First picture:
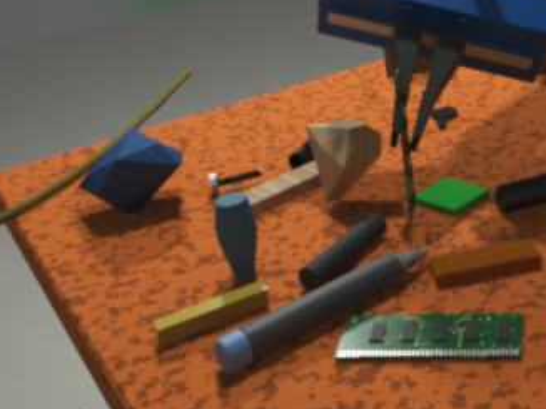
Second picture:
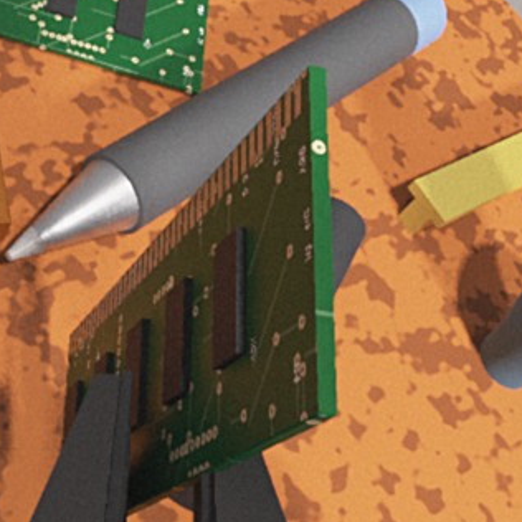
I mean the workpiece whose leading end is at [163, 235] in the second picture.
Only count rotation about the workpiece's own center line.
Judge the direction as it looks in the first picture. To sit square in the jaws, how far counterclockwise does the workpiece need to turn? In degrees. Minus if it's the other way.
-18.7
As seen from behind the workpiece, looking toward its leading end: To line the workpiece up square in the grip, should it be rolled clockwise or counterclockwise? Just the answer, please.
counterclockwise
